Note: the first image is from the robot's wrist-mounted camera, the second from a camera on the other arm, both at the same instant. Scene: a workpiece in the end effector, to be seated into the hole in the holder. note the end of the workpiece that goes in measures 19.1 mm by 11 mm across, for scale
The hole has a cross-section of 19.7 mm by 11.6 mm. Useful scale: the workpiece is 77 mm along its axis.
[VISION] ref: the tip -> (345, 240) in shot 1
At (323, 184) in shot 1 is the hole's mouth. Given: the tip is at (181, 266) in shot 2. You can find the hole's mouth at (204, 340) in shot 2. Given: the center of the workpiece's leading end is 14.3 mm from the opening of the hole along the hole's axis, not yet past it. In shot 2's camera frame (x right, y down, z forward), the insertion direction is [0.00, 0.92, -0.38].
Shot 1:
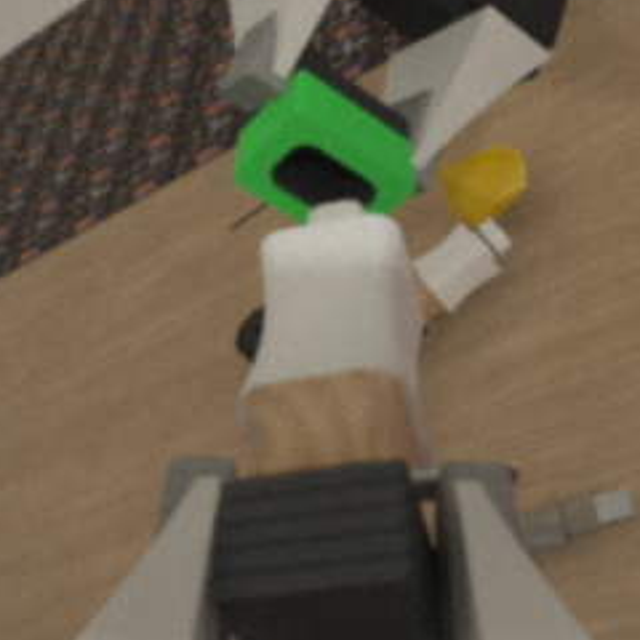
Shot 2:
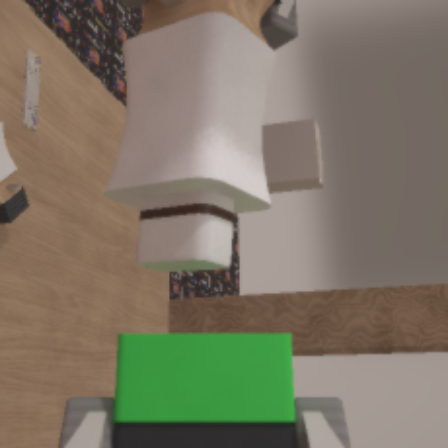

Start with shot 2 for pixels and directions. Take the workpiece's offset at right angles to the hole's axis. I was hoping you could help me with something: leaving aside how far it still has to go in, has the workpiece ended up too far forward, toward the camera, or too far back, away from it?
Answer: forward
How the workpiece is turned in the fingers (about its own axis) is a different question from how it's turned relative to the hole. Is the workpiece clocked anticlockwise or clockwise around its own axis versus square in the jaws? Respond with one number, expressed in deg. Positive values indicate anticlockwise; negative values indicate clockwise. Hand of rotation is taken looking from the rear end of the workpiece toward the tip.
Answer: 14
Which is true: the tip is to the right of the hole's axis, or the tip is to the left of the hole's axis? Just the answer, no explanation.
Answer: Left
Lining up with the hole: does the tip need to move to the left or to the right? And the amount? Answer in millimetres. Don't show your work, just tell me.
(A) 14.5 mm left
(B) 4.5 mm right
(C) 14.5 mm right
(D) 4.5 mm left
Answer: B
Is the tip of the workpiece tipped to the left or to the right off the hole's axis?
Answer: Left
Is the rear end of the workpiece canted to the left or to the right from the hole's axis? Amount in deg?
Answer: Right, 4 degrees
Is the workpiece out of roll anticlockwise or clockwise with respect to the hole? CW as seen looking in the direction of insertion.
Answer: Clockwise
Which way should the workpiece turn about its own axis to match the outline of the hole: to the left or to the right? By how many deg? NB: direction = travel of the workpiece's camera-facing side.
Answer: Right, 36 degrees
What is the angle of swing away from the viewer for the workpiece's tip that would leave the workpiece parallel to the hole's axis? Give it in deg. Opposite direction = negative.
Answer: -4
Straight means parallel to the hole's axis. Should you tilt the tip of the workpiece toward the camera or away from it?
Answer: toward
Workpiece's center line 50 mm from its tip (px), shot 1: (340, 457)
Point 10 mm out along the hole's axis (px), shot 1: (322, 217)
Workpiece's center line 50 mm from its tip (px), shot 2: (200, 44)
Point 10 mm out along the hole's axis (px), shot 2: (204, 289)
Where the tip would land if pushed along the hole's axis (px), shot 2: (180, 340)
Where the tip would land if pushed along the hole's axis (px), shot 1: (345, 191)
